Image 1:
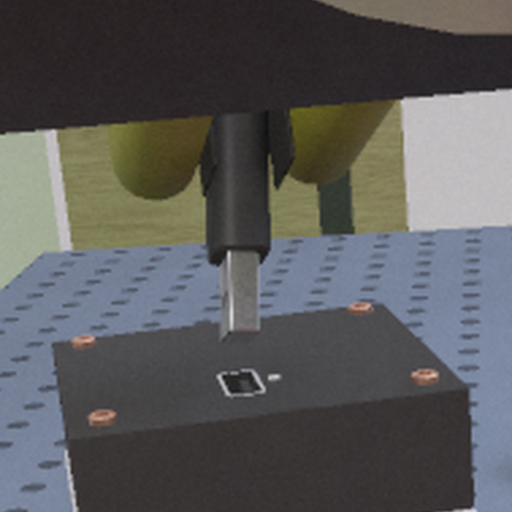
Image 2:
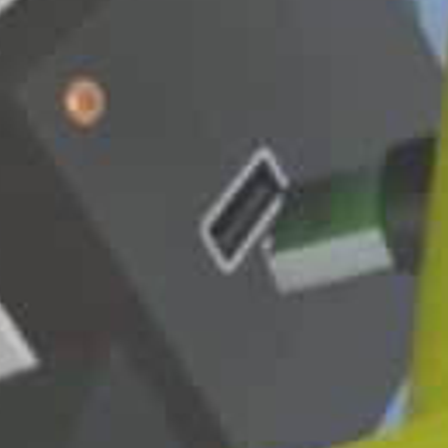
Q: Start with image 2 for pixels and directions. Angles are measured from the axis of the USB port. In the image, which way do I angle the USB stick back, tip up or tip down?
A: Tip up
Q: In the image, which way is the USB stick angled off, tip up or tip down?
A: Tip down
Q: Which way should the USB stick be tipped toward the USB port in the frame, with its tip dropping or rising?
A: rising
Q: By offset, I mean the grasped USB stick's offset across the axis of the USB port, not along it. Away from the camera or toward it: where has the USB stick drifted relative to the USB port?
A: Toward it
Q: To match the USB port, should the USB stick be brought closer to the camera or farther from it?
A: Farther
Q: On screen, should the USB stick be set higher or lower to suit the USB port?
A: higher
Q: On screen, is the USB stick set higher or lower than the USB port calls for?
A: lower
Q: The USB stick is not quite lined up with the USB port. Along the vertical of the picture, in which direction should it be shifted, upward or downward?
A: Upward
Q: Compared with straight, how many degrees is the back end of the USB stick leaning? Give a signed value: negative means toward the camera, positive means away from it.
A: +22°
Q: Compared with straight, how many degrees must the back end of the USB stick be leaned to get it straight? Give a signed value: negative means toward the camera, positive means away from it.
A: -22°
